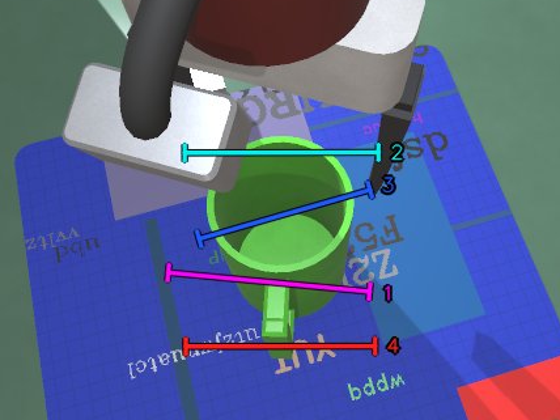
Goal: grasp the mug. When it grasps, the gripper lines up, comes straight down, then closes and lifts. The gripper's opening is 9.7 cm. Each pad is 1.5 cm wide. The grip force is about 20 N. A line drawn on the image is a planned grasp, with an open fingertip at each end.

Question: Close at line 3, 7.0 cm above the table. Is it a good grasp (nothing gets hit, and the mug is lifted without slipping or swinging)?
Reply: Yes
